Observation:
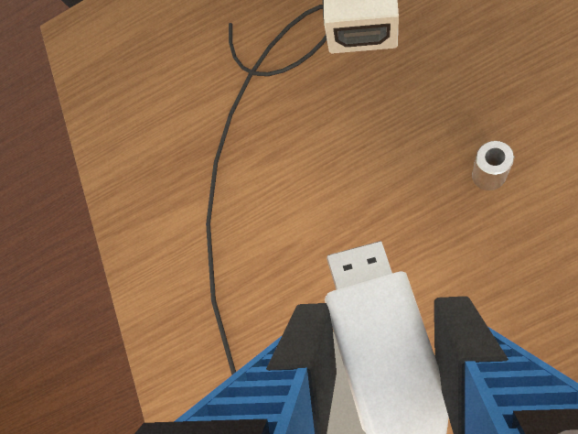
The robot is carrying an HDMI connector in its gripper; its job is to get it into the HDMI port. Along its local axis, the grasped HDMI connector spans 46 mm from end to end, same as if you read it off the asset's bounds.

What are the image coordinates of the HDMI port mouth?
(362, 36)
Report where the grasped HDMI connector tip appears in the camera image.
(353, 250)
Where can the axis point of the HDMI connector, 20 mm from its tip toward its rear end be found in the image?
(378, 327)
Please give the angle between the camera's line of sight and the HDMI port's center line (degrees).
45
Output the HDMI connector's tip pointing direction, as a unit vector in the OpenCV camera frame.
[-0.30, -0.93, 0.21]
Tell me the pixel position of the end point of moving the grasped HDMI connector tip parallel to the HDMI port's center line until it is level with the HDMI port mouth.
(345, 29)
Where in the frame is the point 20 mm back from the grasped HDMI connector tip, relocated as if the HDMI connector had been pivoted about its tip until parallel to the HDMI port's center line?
(356, 331)
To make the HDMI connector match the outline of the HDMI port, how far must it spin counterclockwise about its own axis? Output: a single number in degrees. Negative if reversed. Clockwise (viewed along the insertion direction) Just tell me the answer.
12
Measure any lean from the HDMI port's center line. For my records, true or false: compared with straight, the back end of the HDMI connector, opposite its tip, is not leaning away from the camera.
False
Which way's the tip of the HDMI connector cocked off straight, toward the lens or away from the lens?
Toward
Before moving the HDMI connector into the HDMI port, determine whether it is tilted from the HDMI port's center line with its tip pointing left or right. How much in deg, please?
15 deg left
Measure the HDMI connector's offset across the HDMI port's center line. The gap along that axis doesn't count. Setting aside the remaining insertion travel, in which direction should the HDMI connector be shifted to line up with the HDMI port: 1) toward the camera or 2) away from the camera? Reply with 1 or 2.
2
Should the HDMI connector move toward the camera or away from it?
away
